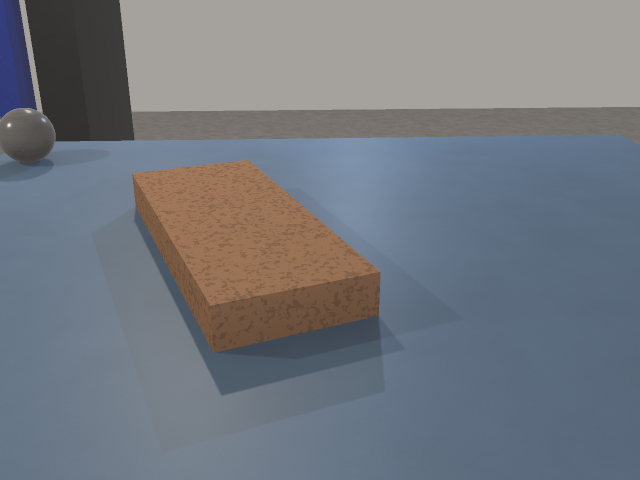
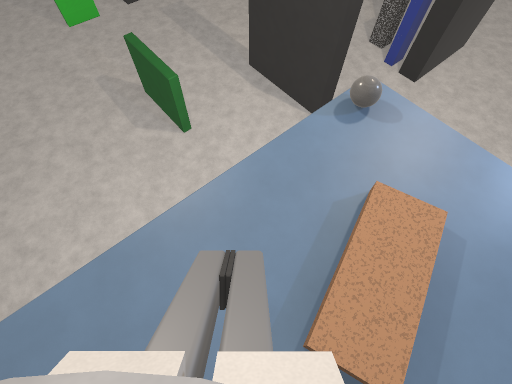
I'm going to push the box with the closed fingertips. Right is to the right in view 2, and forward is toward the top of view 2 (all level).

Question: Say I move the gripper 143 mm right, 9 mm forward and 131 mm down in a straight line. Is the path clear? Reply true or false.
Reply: false
